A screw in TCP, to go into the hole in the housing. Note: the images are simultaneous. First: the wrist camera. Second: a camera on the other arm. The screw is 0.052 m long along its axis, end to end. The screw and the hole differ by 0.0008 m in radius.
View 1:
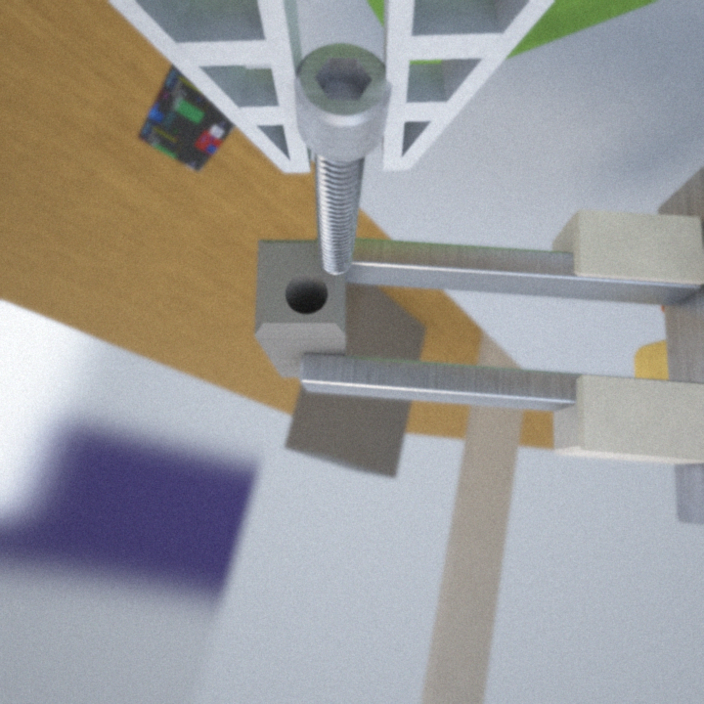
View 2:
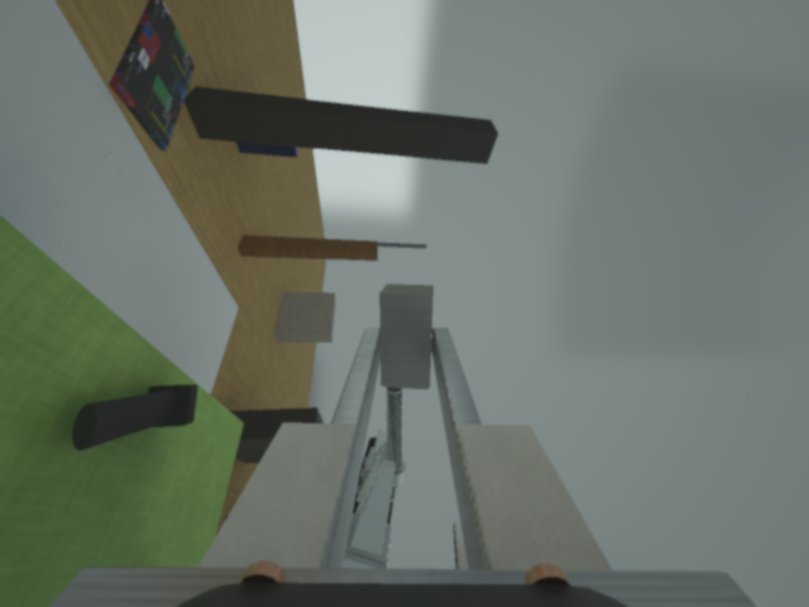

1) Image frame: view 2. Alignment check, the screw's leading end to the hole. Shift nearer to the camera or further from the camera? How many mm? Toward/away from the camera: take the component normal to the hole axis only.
further, 6 mm

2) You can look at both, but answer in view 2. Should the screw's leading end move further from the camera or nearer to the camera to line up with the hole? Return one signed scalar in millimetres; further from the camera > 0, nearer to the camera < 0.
6

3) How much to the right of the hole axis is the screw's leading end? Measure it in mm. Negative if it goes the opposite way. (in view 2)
-9

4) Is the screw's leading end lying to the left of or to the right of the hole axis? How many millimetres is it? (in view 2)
left, 9 mm

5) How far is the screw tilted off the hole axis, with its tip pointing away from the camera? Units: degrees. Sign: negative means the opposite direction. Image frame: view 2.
3

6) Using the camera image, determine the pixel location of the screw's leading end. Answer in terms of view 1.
(335, 259)

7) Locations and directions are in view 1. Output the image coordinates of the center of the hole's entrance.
(306, 294)

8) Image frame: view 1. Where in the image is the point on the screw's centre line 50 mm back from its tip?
(342, 89)

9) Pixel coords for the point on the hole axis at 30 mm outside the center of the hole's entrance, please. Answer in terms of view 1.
(291, 226)

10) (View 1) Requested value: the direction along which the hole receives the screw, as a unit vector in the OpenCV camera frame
[-0.02, 0.23, 0.97]

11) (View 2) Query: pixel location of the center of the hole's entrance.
(412, 381)

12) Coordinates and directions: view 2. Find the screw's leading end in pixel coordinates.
(394, 388)

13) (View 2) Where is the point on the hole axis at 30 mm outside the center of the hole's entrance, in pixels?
(411, 432)

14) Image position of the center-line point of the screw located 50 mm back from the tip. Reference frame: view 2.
(394, 475)

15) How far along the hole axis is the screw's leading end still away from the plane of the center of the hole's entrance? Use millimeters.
0 mm

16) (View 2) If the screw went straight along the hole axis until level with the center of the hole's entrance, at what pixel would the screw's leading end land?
(394, 387)

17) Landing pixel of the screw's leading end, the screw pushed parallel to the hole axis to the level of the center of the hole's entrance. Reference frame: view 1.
(335, 259)

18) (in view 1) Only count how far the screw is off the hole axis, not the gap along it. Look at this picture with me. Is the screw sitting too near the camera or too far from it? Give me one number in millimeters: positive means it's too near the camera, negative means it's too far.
-7 mm
